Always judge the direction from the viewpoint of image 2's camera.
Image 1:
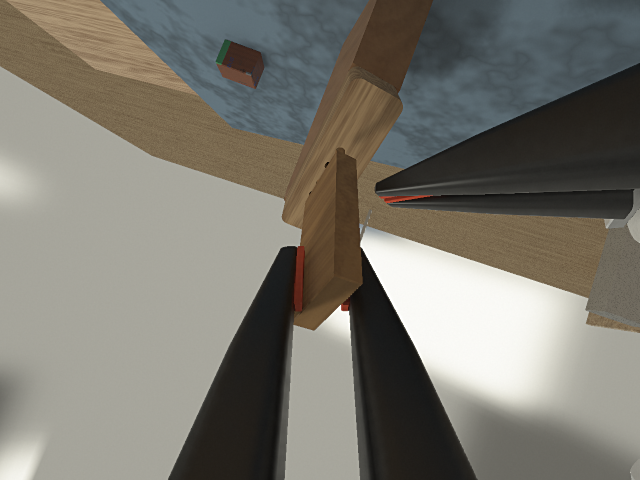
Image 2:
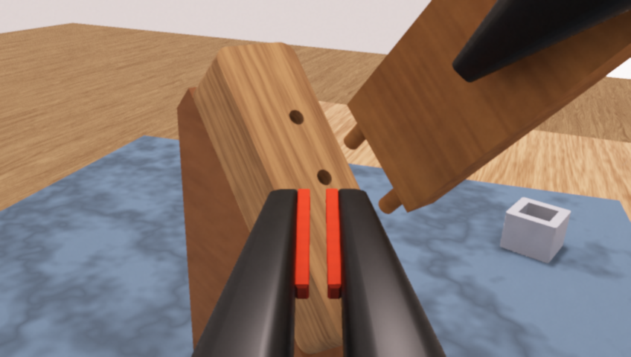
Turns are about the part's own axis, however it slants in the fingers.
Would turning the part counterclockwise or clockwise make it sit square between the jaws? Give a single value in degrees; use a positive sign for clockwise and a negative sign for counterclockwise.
-27

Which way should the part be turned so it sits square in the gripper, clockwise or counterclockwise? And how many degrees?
27° counterclockwise

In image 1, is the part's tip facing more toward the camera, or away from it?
away
